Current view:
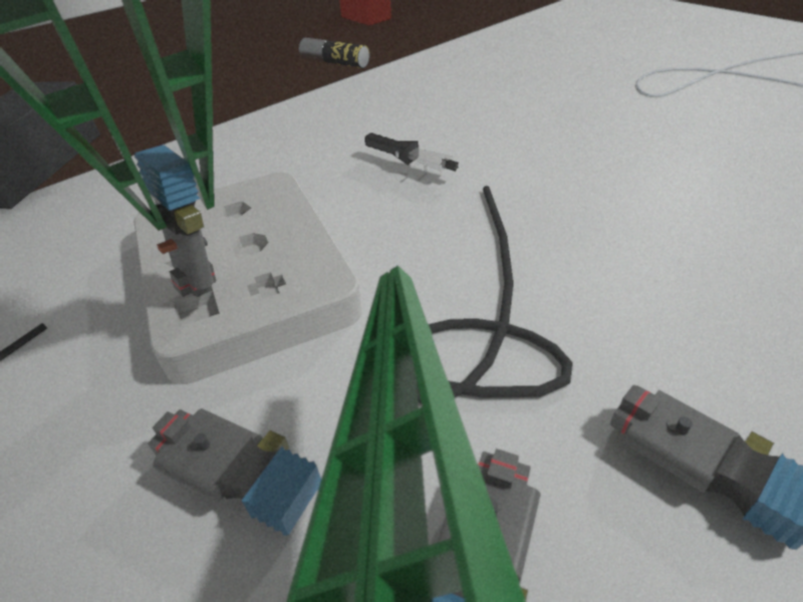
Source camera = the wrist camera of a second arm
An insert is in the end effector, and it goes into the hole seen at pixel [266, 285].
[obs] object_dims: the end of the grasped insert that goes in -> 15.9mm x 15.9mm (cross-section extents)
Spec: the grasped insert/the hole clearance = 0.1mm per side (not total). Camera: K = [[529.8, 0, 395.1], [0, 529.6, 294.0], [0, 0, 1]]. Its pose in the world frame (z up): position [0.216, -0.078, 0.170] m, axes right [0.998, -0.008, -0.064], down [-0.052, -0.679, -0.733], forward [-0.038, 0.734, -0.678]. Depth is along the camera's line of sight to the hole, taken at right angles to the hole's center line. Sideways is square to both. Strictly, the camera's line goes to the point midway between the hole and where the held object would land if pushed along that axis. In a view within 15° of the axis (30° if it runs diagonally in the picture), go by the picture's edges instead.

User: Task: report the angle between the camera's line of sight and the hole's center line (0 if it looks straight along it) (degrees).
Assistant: 51°
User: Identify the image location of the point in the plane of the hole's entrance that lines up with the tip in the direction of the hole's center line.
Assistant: (199, 293)
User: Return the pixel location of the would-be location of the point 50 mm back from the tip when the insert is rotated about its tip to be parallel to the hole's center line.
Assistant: (152, 185)
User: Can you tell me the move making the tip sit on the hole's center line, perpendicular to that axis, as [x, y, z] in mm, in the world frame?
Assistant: [29.5, 3.6, 0.0]
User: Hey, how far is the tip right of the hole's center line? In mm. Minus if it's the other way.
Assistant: -28.2
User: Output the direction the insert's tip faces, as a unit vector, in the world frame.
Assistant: [-0.11, -0.04, -0.99]
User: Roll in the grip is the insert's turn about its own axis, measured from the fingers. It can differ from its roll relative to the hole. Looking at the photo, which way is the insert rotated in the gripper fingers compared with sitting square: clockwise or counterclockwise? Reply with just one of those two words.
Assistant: counterclockwise
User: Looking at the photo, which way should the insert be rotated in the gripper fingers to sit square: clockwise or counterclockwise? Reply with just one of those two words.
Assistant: clockwise
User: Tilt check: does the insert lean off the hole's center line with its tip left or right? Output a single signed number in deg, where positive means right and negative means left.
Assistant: -7
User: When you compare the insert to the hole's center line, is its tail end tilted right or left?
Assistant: right
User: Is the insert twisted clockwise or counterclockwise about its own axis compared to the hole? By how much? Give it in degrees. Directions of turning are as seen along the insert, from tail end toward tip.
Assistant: counterclockwise, 20°
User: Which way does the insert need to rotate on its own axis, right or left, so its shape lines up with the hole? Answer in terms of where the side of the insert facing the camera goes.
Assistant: left
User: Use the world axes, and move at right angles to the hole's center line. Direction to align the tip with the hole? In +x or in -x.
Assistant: +x
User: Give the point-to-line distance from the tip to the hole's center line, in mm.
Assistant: 29.7 mm
